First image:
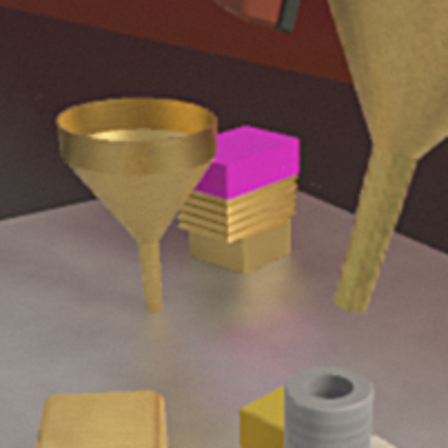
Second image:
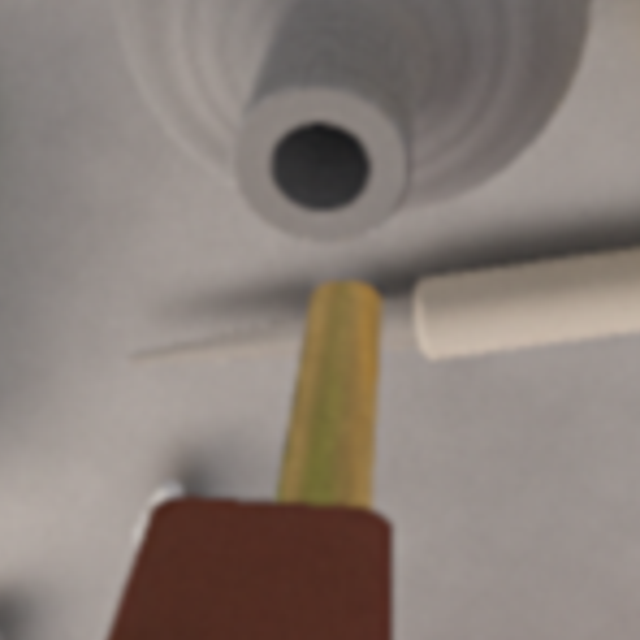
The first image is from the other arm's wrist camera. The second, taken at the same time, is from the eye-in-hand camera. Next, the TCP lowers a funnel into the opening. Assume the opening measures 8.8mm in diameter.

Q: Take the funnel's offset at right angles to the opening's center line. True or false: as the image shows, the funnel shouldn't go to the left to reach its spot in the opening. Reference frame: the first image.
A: False
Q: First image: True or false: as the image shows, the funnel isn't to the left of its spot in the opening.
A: True
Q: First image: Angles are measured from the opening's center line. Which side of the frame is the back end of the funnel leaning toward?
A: Right
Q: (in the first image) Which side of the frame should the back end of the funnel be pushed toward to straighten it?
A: Left
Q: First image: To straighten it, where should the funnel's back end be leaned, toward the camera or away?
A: It should be leaned toward the camera.
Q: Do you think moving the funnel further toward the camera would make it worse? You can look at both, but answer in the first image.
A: No
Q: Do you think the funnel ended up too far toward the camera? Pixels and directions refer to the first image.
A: No
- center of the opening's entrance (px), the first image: (328, 386)
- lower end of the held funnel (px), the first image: (349, 305)
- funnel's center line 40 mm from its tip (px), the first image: (424, 56)
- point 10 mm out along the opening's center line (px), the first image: (330, 334)
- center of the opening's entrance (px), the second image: (320, 167)
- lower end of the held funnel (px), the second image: (346, 304)
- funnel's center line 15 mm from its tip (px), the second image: (327, 466)
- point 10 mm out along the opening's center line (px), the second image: (308, 226)
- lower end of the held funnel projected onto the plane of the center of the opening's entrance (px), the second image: (357, 223)
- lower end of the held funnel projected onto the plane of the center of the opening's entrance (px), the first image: (347, 372)
